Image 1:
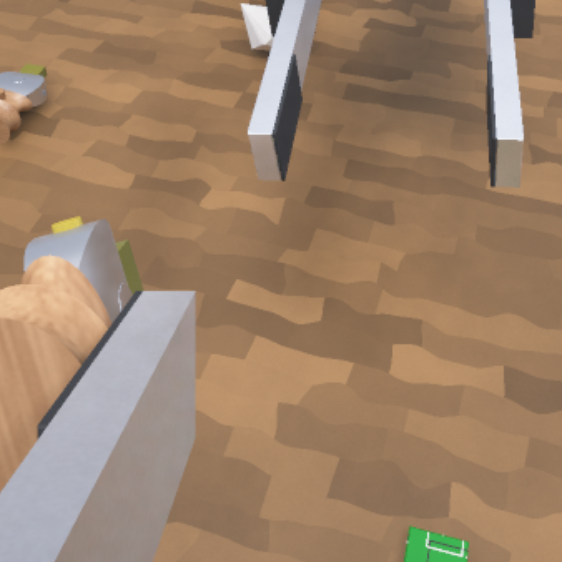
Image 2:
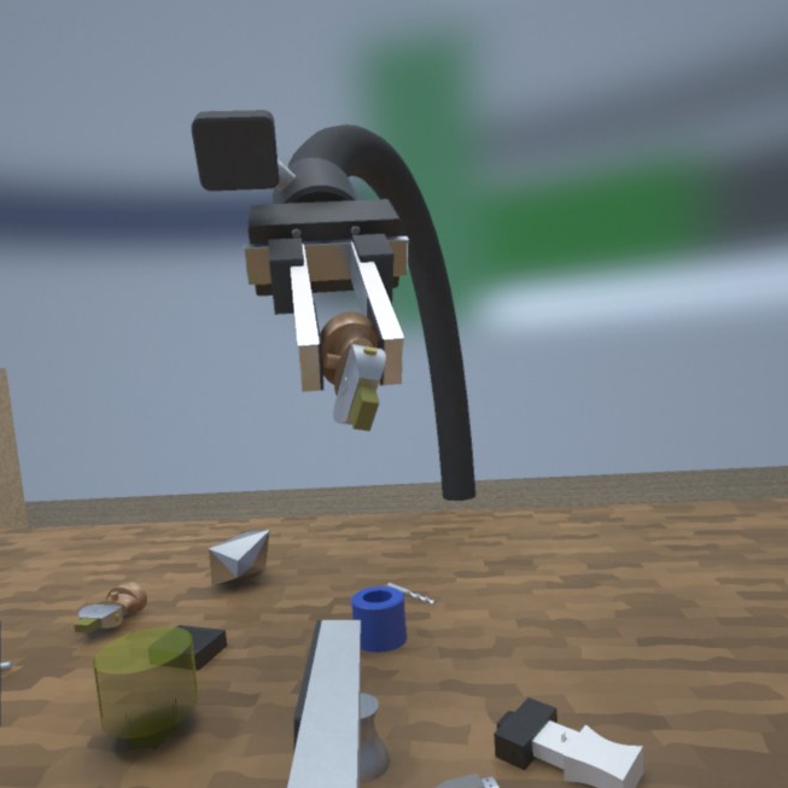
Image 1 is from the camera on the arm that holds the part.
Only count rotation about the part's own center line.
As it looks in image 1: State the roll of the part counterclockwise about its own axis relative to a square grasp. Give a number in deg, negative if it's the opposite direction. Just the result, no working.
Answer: +16

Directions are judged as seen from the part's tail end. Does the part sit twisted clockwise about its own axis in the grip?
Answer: No

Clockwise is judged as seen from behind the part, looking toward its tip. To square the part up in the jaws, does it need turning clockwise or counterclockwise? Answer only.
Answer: Clockwise

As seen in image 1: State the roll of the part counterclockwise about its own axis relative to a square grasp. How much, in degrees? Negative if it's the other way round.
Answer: +16
